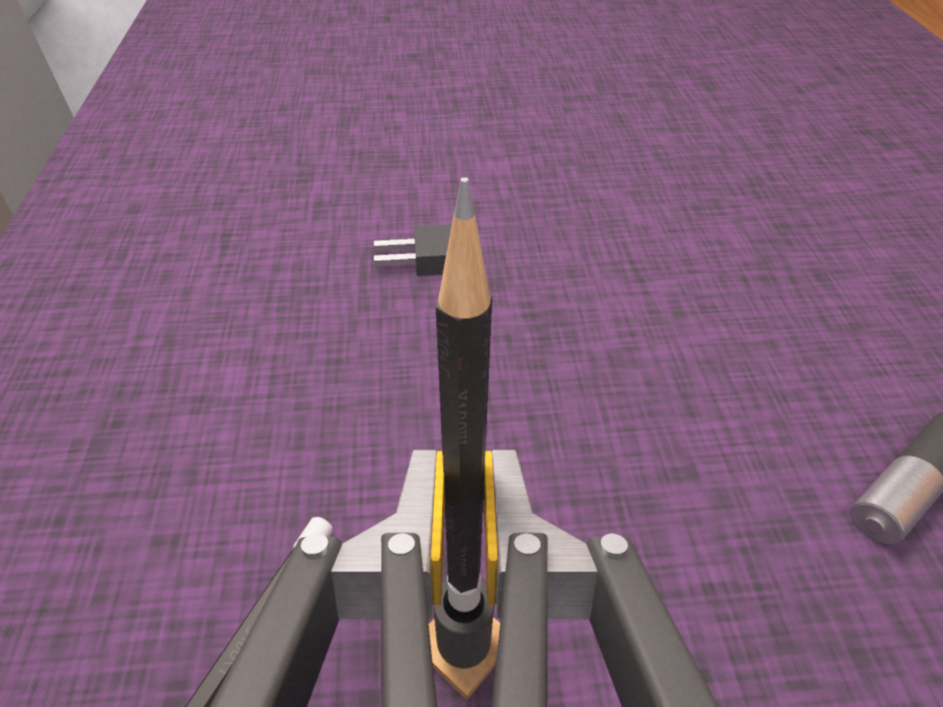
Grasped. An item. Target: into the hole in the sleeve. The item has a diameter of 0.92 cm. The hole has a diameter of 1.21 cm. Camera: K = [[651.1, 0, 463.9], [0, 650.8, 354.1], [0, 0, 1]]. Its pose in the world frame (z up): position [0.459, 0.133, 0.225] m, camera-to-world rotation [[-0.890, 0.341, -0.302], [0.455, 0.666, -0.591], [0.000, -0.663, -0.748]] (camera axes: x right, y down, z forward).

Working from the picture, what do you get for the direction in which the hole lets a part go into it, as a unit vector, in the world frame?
[0.00, 0.00, -1.00]
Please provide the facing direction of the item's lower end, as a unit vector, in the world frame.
[0.00, 0.00, -1.00]
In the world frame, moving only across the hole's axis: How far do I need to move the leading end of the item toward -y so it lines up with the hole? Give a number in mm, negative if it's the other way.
-0.6
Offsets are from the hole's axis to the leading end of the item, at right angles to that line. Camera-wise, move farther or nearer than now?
Nearer
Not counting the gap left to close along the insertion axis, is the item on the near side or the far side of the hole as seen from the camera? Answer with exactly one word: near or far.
far
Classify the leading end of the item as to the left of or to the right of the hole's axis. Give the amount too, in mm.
Right, 0.2 mm
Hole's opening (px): (463, 601)
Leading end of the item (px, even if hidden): (464, 596)
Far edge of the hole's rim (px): (463, 581)
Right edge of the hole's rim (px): (484, 601)
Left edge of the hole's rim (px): (442, 602)
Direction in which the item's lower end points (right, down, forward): [0.00, 0.66, 0.75]
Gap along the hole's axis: 2.1 mm
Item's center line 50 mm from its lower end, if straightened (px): (464, 512)
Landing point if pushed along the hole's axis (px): (464, 599)
